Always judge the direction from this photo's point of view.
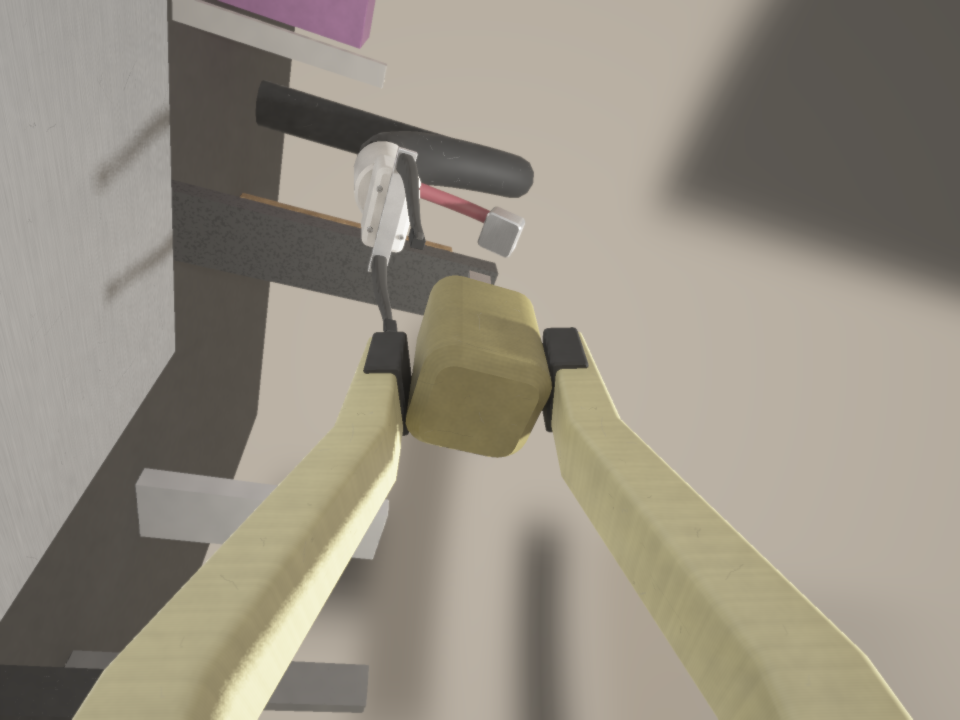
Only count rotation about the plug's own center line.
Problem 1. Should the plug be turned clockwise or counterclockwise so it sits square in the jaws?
counterclockwise

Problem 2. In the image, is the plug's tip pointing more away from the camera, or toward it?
away
